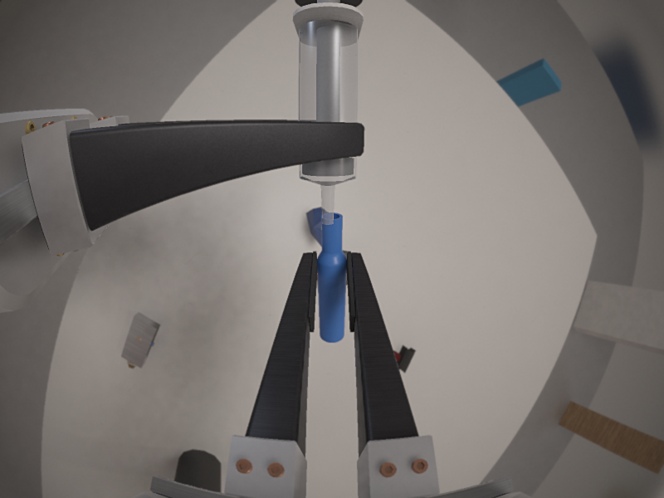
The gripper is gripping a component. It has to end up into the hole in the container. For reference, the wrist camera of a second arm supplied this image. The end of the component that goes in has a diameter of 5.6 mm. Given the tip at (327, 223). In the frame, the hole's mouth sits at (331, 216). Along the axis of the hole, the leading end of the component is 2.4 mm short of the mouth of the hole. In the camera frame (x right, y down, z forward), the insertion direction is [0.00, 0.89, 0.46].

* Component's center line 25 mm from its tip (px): (327, 162)
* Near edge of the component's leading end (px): (327, 224)
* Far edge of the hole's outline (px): (331, 213)
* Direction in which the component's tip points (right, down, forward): [0.00, 0.93, 0.37]
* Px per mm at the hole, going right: 2.2
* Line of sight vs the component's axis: 73°
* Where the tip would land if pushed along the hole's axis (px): (327, 228)
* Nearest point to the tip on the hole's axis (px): (331, 211)
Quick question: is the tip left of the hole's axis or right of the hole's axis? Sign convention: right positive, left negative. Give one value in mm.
-1.8
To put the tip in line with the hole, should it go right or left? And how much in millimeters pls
1.8 mm right
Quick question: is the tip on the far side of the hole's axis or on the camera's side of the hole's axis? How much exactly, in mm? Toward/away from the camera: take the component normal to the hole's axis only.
14.3 mm to the camera's side
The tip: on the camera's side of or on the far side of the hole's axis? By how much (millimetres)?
14.3 mm to the camera's side
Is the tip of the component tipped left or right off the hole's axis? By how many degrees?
0°
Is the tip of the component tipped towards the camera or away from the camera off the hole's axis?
Towards
